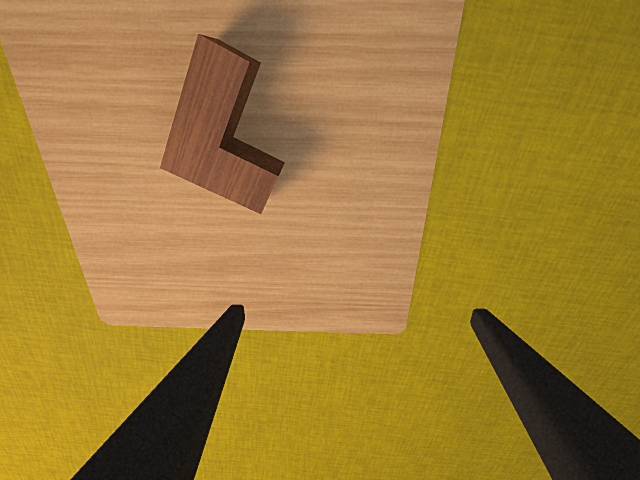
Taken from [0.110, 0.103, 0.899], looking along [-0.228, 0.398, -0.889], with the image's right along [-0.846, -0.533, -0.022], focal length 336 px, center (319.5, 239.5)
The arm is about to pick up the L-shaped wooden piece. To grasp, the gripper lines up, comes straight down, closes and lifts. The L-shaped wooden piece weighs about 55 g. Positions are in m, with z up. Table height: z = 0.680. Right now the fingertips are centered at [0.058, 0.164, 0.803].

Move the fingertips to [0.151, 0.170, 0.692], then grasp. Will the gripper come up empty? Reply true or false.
false

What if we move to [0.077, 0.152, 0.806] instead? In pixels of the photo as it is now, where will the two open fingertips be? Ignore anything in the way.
[205, 269] and [455, 272]
